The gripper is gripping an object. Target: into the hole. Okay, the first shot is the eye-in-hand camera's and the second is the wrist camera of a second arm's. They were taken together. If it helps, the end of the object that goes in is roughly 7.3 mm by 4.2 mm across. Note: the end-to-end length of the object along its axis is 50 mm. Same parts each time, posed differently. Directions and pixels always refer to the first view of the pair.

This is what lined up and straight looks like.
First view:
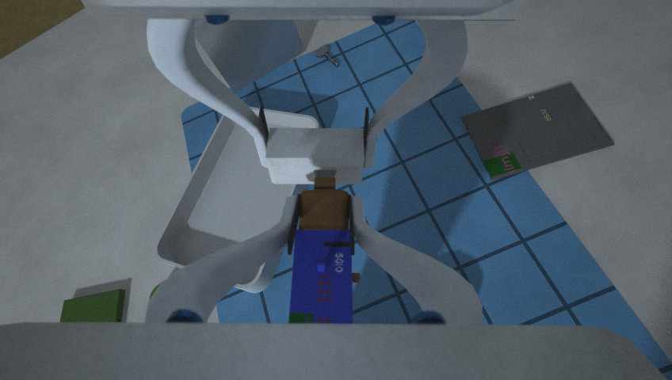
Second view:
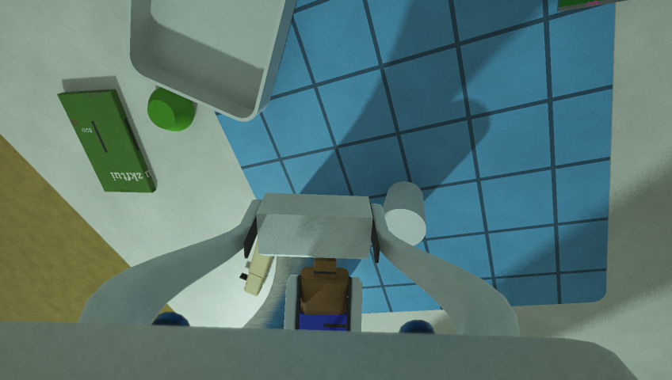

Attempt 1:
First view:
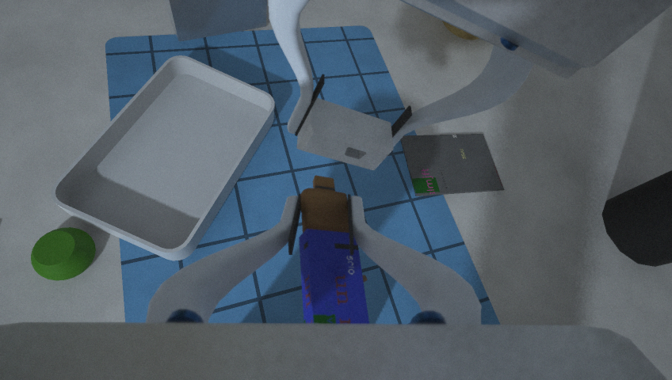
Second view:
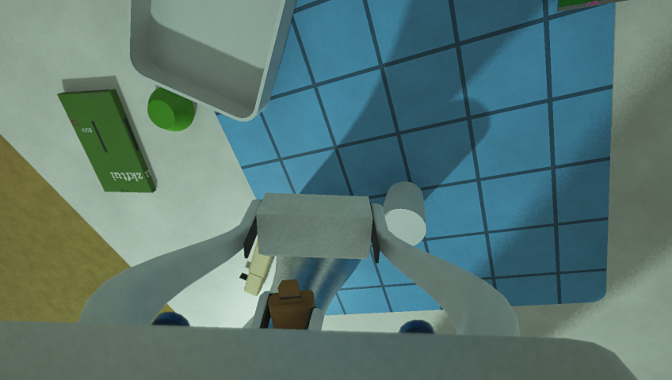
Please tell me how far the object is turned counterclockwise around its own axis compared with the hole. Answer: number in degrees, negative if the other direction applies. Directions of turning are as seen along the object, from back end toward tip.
-2

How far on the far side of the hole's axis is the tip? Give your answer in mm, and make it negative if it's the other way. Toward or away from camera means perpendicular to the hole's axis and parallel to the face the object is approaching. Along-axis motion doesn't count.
-4

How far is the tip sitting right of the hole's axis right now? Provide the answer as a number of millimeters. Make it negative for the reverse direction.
-12
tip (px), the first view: [322, 179]
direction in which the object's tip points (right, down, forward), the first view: [-0.11, -0.86, 0.50]
